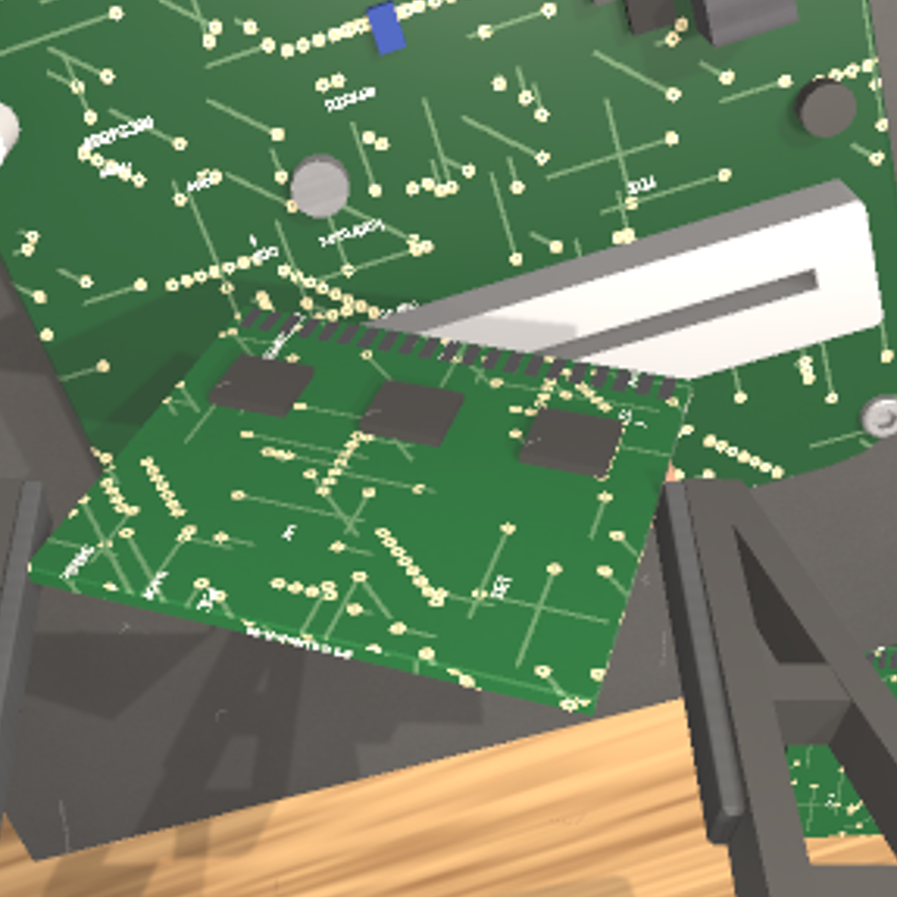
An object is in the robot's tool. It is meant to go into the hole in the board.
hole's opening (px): [607, 341]
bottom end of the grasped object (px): [458, 347]
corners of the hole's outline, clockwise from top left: [404, 390], [814, 269], [817, 289], [410, 408]
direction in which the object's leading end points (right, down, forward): [0.34, -0.56, 0.76]
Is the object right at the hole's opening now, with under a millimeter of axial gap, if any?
no
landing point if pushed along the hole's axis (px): [448, 282]
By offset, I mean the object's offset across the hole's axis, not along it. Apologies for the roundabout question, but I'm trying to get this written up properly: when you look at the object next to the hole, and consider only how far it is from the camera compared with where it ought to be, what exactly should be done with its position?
Move it farther from the camera
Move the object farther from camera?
Yes
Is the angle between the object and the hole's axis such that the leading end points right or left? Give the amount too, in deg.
21° right
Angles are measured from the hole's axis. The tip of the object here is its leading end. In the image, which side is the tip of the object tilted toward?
Right
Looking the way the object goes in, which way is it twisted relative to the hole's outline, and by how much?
Clockwise, 18°
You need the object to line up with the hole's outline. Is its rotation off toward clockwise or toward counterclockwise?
It's off toward clockwise.
